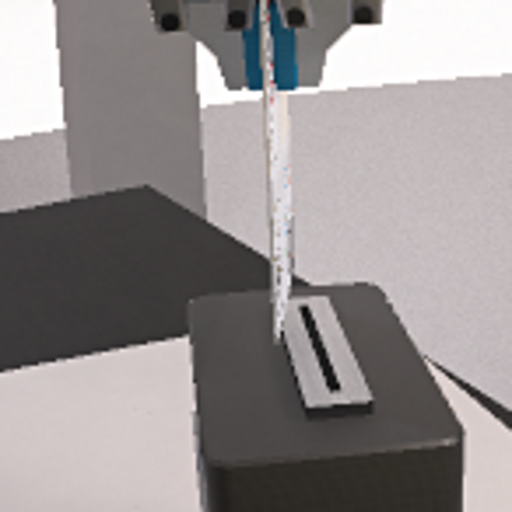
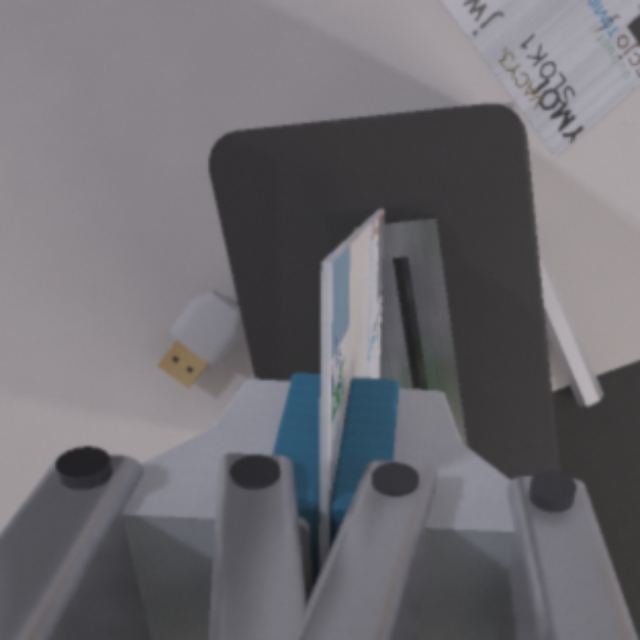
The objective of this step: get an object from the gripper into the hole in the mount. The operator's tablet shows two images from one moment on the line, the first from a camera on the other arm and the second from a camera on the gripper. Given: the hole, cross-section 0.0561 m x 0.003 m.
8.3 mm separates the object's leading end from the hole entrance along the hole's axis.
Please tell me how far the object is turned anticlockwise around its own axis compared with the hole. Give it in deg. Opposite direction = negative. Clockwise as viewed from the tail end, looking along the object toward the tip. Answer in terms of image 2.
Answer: -11
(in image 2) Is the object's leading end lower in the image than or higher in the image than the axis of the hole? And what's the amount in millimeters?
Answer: 10 mm higher
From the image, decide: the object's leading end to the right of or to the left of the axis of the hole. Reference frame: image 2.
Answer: left
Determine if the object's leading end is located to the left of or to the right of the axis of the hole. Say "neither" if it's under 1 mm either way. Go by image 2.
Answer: left
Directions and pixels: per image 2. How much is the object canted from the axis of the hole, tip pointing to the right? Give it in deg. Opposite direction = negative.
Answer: 0
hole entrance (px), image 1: (317,344)
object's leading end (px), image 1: (285,301)
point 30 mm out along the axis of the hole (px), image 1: (314,232)
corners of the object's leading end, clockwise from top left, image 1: (290,269), (293,269), (279,341), (275,341)
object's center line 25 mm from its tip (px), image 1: (281,209)
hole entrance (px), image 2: (422,401)
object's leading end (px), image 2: (377,362)
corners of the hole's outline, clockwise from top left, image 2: (392,257), (408,256), (449,529), (434,531)
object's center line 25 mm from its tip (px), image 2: (367,395)
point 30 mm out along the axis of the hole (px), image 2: (420,447)
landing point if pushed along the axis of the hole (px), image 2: (379,353)
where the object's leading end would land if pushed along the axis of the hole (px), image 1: (286,331)
